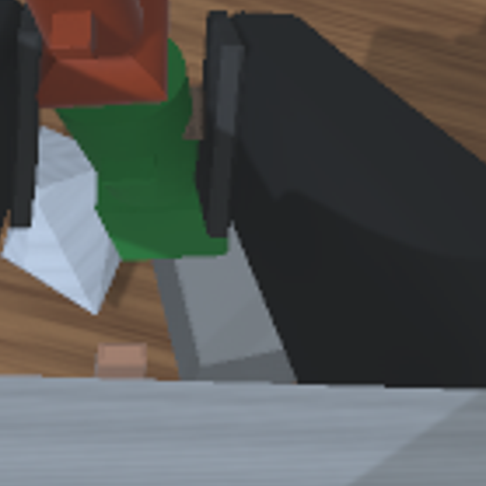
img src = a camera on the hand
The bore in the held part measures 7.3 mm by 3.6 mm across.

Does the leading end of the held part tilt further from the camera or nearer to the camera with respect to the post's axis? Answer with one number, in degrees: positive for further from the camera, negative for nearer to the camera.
3

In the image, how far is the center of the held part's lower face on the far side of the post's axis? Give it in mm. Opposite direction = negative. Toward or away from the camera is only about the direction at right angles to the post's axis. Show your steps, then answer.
Leading end at (174, 221), post at (123, 352)
Gap along the axis ≈ 29.6 mm
Pushed straight on, it lands at (155, 300)
Its miss has a component of 57.6 px further from the camera
Scale that way ≈ 6.56 px/mm
Offset = 57.6 / 6.56 = 8.8 mm
Final answer: 8.8

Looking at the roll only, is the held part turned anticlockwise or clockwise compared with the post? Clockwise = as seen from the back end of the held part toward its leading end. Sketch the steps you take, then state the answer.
Across its leading end, its midline runs from (121, 224) to (228, 218)
Matched to the post, that would run from (121, 227) to (228, 215)
So it's rolled about 3° clockwise
Final answer: Clockwise

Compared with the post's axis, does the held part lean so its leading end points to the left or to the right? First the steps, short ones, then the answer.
Leading end at (174, 221)
50 mm back along its center line: (97, 35)
If it were straight, that would be at (220, 30)
The difference has a component of 119.2 px to the left
At about 9.78 px/mm, that's 119.2 / 9.78 = 12.2 mm
Its back end leans asin(12.2 / 50) = 14° that way, so its leading end points to the right
Final answer: Right
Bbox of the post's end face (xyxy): [101, 343, 144, 360]
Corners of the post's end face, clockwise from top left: (101, 344), (144, 343), (144, 359), (102, 360)
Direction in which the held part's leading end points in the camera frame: [0.10, 0.47, 0.88]
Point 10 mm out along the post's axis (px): (127, 329)
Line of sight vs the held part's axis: 24 deg
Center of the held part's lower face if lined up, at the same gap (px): (138, 278)
